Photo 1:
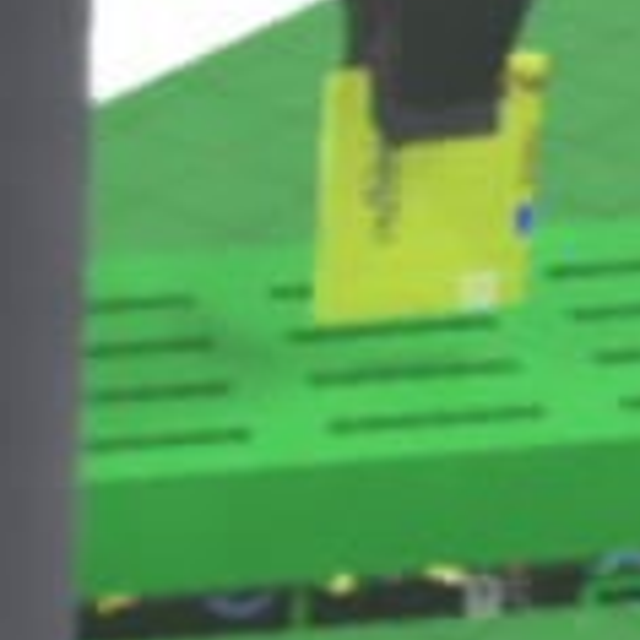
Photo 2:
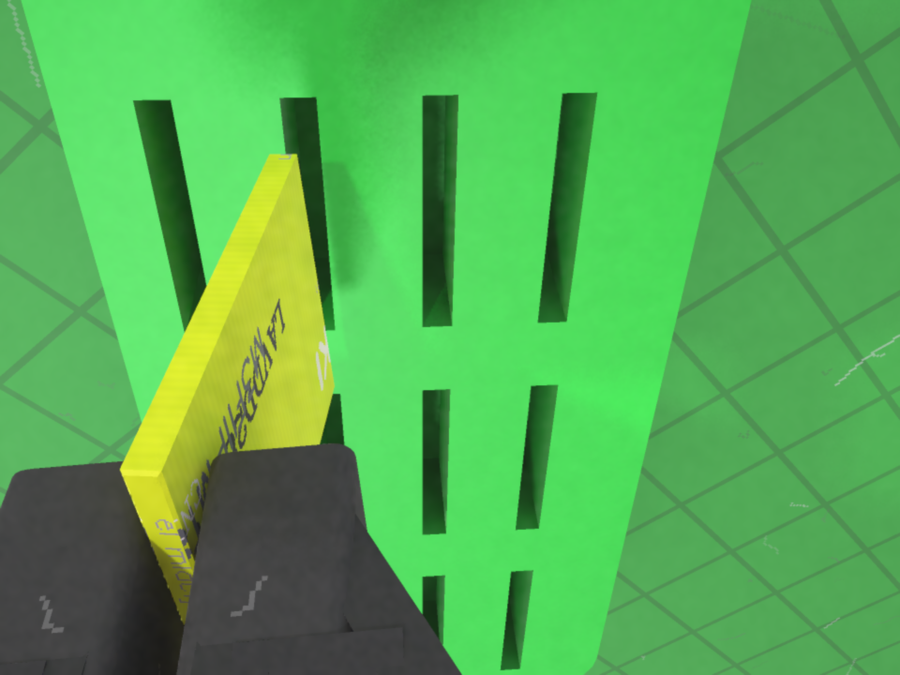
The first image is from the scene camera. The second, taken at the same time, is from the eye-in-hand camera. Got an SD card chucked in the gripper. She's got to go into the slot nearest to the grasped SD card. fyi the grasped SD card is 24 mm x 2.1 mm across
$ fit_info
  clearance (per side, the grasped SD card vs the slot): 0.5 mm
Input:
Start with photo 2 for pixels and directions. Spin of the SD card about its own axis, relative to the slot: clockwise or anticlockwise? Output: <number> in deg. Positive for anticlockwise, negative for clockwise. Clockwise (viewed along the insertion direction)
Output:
3
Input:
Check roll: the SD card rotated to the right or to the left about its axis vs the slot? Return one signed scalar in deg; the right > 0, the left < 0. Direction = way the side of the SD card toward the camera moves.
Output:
-3
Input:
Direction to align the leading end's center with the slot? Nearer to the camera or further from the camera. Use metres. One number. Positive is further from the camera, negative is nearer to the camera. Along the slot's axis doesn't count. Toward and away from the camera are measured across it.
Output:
-0.0002
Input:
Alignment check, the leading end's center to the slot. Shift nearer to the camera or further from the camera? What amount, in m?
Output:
0.0002 m nearer
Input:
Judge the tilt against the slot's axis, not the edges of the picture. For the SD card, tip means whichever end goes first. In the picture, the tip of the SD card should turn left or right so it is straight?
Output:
left
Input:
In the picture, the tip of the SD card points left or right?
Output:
right
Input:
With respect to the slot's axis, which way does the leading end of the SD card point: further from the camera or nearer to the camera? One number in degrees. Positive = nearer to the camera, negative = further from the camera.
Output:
2
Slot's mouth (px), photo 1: [413, 373]
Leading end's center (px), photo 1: [417, 309]
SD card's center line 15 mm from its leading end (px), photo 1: [426, 198]
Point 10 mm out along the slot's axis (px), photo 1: [416, 294]
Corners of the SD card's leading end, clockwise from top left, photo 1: [312, 314], [516, 293], [521, 303], [317, 325]
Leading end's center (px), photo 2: [305, 280]
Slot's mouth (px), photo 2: [310, 225]
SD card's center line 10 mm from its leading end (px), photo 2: [279, 358]
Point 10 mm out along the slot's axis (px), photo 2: [305, 291]
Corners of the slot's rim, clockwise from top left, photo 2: [279, 97], [316, 97], [335, 330], [304, 331]
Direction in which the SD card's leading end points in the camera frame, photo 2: [0.08, -0.64, 0.76]
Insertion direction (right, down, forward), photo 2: [-0.08, -0.64, 0.76]
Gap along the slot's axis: 0.0081 m
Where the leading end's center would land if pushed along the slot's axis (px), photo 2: [309, 227]
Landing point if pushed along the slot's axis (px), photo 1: [415, 373]
